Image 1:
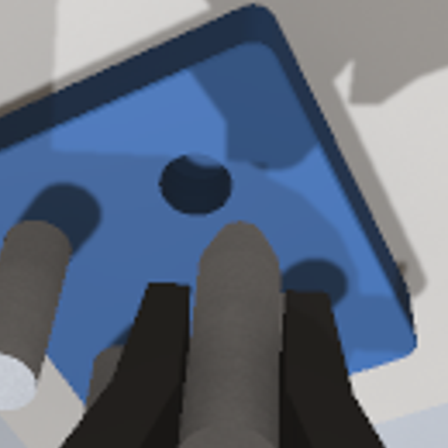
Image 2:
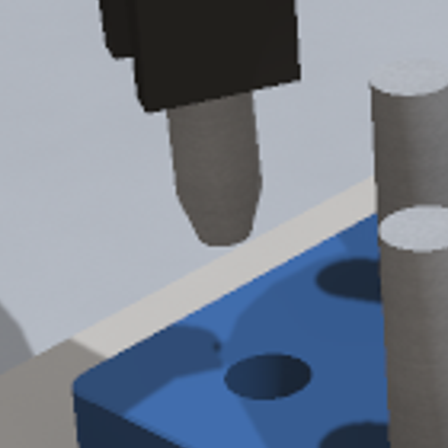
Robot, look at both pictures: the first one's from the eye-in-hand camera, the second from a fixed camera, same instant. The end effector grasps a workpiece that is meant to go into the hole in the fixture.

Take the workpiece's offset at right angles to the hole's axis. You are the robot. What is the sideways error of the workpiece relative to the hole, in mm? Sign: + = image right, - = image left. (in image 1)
+7 mm
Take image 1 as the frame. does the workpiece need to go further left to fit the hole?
yes
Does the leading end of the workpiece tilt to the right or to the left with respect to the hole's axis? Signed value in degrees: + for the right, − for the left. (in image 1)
1
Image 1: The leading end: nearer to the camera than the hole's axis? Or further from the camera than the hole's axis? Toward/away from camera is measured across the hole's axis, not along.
Nearer
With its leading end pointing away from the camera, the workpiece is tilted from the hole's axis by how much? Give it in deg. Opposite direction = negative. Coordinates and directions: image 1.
2
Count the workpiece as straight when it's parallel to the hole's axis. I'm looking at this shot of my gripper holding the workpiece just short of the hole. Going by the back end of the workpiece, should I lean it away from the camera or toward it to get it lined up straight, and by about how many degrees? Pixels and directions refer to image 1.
Away from the camera, 2°
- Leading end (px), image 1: [240, 242]
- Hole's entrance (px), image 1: [195, 185]
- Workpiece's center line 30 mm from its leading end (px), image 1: [232, 386]
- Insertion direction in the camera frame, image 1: [0.07, -0.61, 0.79]
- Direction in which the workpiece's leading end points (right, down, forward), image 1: [0.08, -0.58, 0.81]
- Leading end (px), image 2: [224, 233]
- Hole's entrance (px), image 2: [268, 376]
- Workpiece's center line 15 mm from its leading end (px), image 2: [212, 129]
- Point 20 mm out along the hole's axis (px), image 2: [258, 239]
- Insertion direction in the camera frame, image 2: [0.02, 0.90, 0.44]
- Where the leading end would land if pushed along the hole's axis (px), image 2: [233, 353]
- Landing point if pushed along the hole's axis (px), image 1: [243, 173]
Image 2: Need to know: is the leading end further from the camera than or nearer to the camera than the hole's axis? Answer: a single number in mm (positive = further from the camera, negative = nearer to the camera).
6
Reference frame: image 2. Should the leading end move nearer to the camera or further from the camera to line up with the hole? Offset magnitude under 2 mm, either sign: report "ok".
Nearer
